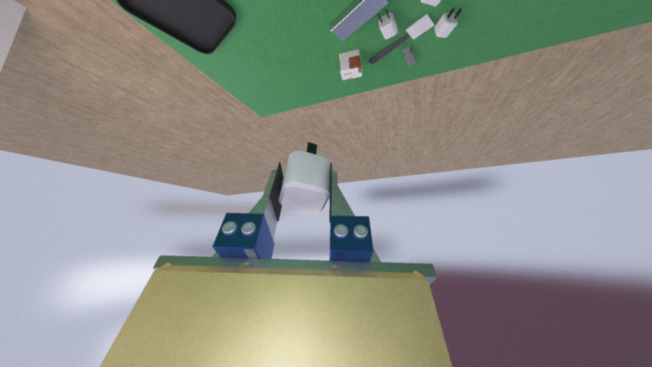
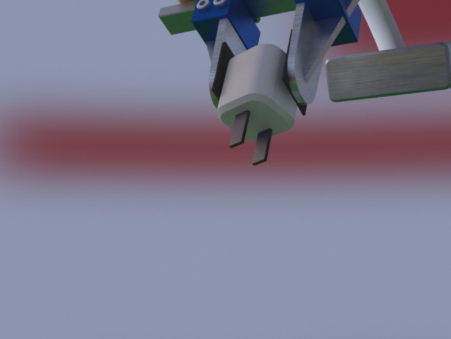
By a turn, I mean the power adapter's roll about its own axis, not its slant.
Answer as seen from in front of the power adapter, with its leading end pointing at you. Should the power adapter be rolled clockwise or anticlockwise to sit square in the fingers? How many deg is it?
18° clockwise

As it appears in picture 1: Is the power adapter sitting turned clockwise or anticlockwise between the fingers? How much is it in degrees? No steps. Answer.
18° clockwise
